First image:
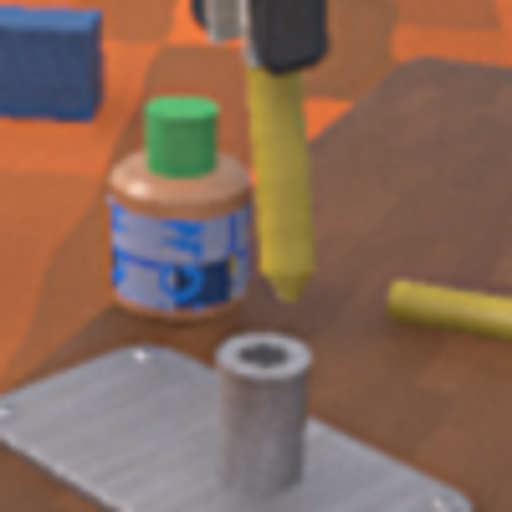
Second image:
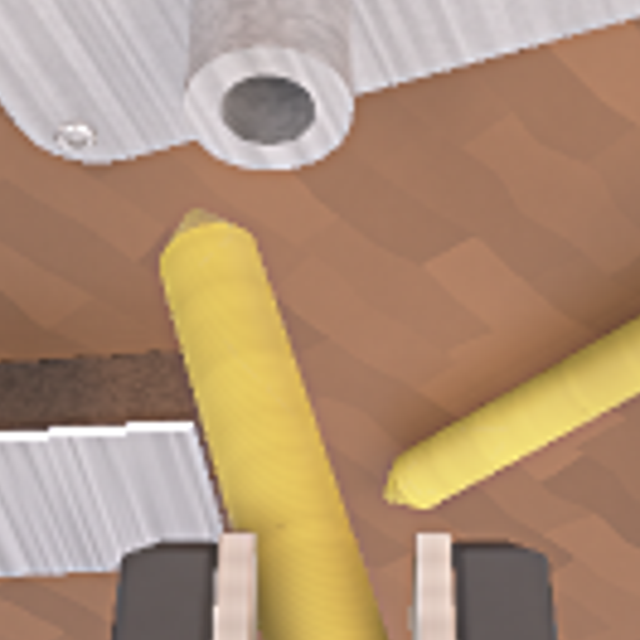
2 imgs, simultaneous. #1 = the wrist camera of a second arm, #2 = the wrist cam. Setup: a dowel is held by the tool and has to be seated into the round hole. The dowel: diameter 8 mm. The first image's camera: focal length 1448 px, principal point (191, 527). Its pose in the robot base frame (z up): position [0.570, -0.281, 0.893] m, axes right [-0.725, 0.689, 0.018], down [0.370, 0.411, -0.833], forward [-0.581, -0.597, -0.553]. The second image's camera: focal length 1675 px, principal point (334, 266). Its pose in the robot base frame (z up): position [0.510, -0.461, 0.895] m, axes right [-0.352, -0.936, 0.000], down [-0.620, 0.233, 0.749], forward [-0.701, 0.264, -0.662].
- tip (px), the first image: (291, 301)
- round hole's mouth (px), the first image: (264, 355)
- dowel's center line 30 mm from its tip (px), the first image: (276, 95)
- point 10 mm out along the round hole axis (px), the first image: (267, 297)
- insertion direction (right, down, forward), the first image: [-0.02, 0.83, 0.55]
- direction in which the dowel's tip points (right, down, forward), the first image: [0.09, 0.94, 0.33]
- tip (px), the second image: (195, 217)
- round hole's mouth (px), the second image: (268, 110)
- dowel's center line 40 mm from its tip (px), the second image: (323, 633)
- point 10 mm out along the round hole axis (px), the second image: (264, 194)
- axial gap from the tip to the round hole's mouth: 11.5 mm
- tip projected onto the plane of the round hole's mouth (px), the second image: (202, 120)
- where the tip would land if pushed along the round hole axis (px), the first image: (287, 369)

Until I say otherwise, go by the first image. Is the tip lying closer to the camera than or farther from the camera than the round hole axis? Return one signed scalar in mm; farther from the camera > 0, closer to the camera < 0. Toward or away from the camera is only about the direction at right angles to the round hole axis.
-4.5

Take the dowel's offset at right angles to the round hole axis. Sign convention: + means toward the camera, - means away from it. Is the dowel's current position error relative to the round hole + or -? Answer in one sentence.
The error is +.

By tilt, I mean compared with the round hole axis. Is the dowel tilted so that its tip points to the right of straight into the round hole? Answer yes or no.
yes

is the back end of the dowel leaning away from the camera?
yes

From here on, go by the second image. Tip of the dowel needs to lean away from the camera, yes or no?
No

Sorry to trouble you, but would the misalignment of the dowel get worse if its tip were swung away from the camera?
Yes

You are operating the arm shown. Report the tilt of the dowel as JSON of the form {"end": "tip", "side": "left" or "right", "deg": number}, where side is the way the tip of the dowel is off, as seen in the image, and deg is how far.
{"end": "tip", "side": "left", "deg": 15}

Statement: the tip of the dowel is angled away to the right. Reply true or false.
false
